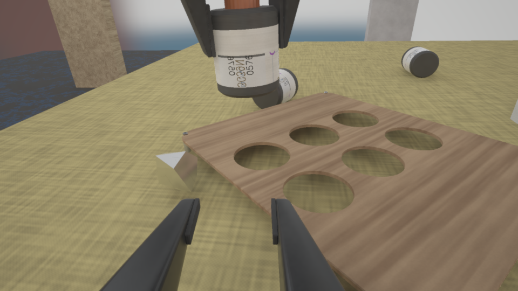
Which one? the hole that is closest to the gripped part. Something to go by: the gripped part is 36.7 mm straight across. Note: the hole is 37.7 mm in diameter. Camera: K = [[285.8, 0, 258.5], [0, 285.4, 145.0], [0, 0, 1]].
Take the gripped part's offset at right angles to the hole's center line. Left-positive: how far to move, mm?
-7 mm
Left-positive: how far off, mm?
7 mm
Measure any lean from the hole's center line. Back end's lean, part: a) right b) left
b
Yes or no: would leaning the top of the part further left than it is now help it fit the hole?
no
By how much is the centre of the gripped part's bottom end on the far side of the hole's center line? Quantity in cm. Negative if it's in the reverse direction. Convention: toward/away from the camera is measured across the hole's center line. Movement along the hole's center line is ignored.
0.2
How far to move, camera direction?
2 mm toward the camera.
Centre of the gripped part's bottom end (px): [248, 89]
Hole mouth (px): [261, 154]
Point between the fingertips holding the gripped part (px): [245, 50]
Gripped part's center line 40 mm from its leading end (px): [243, 16]
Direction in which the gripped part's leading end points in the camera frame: [0.06, 0.88, 0.47]
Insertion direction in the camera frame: [0.03, 0.89, 0.46]
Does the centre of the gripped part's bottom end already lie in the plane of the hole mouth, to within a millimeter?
No
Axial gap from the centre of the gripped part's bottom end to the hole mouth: 4.4 cm
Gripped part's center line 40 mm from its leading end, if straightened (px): [245, 15]
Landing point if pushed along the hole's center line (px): [251, 153]
